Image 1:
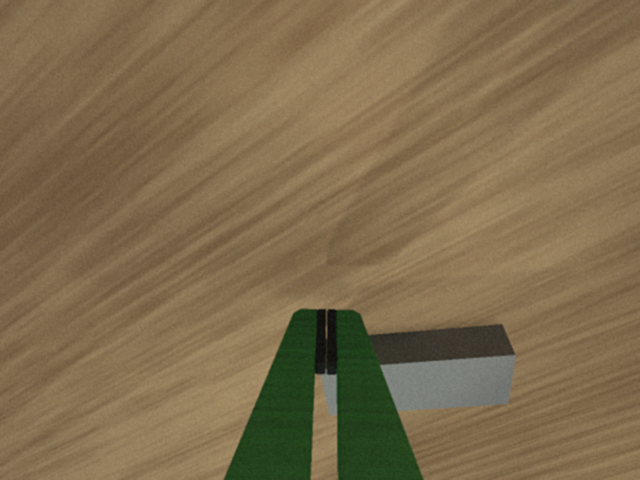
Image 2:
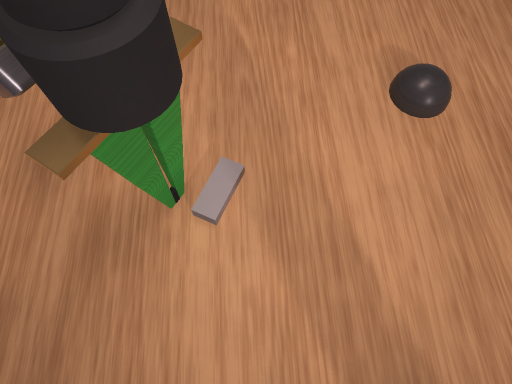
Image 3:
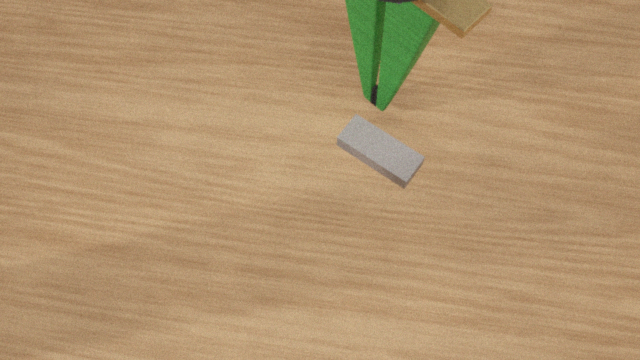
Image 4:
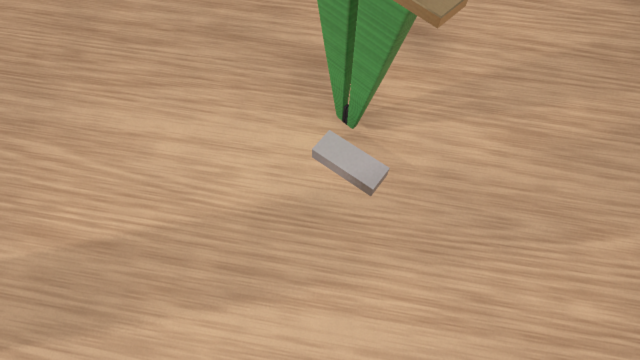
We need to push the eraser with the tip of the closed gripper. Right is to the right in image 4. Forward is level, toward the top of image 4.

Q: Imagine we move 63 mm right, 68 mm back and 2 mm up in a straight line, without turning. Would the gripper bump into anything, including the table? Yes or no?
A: No
